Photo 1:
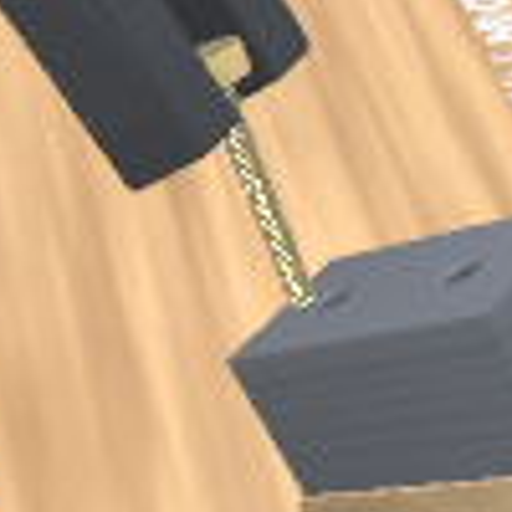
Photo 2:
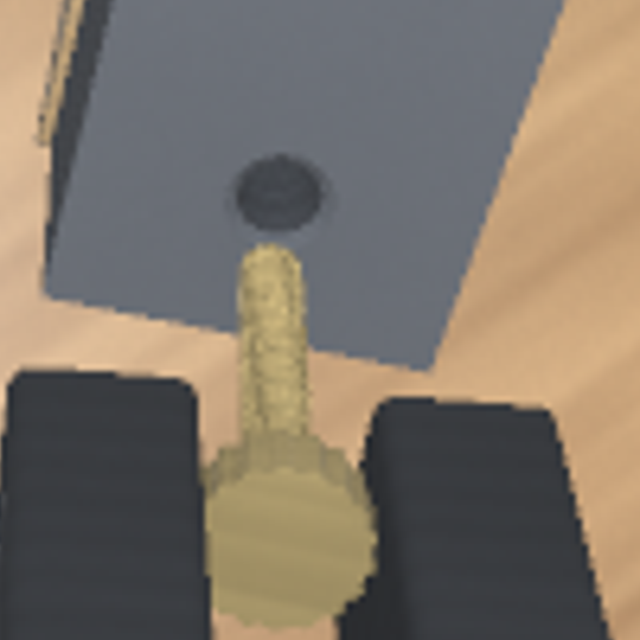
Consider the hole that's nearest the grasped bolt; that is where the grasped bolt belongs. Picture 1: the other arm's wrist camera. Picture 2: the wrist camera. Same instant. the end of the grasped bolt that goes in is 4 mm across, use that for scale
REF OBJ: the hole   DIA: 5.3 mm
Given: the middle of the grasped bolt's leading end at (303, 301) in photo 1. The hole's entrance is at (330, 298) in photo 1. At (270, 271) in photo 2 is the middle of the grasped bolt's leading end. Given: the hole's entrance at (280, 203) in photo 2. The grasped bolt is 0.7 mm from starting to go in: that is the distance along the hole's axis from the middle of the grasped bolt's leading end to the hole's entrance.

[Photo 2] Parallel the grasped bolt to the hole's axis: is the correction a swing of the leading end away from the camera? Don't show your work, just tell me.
no
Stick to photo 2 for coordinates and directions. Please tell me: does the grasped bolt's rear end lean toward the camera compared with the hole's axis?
yes
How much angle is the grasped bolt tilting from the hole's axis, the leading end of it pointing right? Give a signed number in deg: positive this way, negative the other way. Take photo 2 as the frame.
1
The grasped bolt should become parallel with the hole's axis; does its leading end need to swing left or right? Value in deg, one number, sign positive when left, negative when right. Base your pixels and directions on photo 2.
1
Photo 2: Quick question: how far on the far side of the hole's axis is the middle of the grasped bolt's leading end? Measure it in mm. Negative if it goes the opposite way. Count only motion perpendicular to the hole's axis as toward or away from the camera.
4.4
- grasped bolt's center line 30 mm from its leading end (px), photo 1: (214, 80)
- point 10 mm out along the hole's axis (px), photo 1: (294, 231)
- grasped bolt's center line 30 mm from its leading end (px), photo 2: (279, 515)
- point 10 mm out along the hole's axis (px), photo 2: (288, 289)
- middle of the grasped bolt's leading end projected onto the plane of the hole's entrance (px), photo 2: (269, 266)
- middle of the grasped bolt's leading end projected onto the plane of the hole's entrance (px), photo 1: (305, 305)
